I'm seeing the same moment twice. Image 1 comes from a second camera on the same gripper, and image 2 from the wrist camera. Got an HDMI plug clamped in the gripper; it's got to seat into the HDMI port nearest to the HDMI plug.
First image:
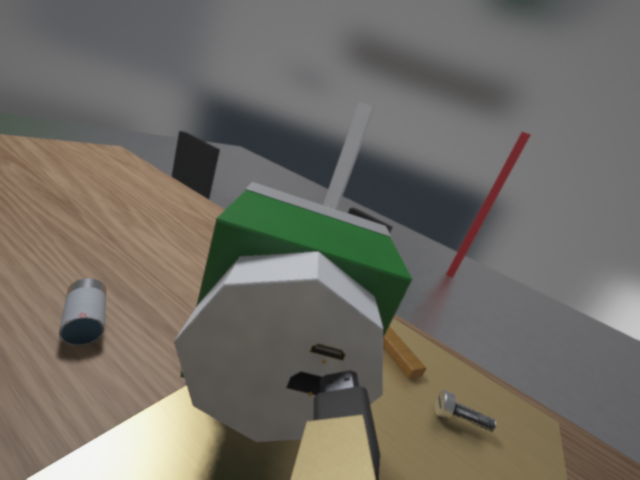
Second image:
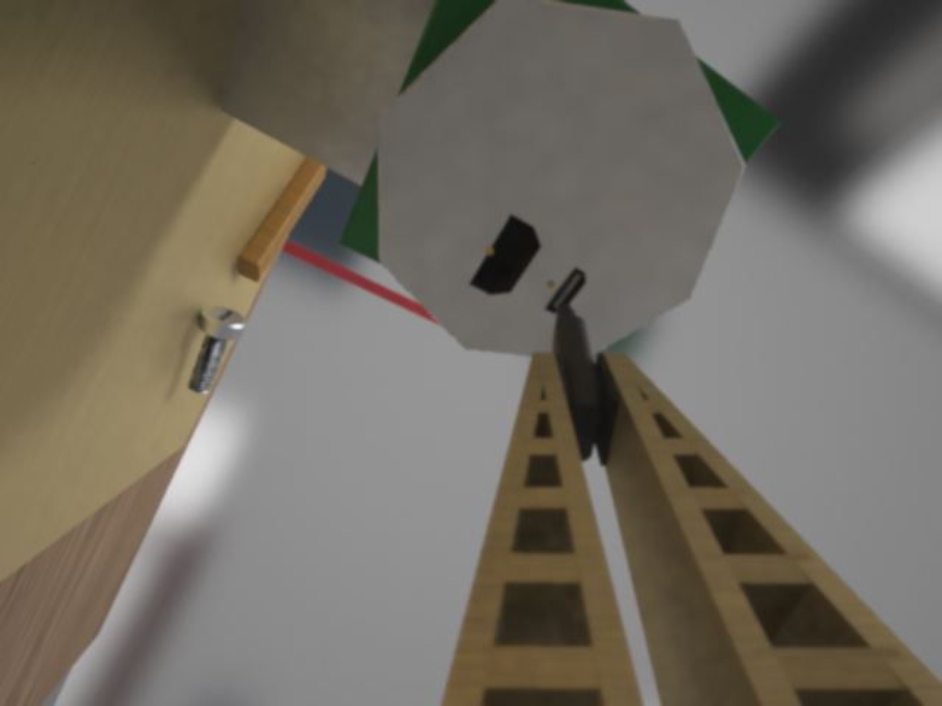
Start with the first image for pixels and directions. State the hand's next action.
Swing the HDMI plug's tail end 2° to the left, pivoting on its tip. Turn it 29° clockwise, as seen from its tail end. Shift the HDMI plug 3.7 mm to the left and 1.5 mm toward the viewer. Then push it straight in.
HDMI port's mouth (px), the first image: (328, 351)
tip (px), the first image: (338, 376)
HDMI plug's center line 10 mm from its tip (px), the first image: (341, 398)
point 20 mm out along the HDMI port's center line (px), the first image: (329, 391)
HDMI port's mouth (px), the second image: (567, 292)
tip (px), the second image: (563, 326)
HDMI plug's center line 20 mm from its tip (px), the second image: (571, 378)
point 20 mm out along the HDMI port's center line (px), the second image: (577, 332)
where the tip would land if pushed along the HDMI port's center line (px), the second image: (558, 303)
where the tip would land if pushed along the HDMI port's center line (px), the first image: (337, 354)
